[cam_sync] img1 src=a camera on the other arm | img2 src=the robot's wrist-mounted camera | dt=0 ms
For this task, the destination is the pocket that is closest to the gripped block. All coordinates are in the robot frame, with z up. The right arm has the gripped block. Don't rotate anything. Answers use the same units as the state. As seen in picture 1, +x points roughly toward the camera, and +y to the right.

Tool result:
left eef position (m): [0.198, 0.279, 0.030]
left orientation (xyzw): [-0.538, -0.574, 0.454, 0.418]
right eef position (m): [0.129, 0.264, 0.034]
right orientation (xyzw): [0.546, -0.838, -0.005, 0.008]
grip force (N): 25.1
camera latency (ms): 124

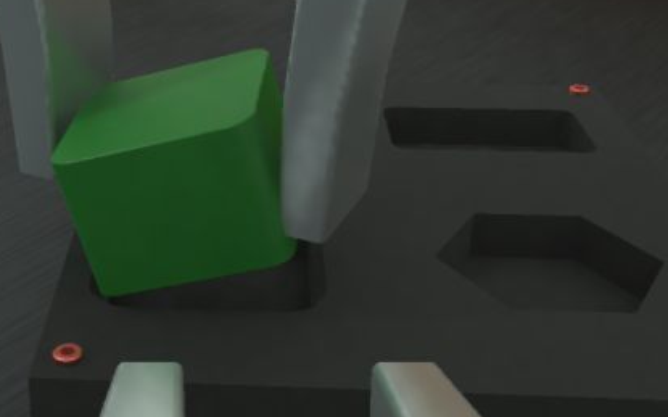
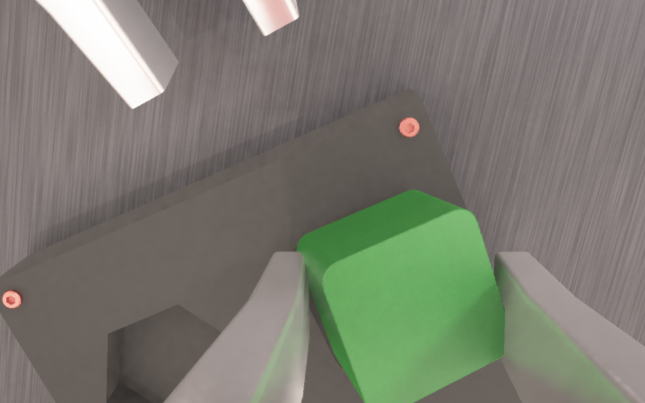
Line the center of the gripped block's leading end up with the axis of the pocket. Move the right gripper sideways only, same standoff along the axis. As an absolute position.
[0.122, 0.265, 0.034]
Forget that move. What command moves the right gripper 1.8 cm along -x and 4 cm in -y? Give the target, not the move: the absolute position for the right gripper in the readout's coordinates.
[0.111, 0.224, 0.034]
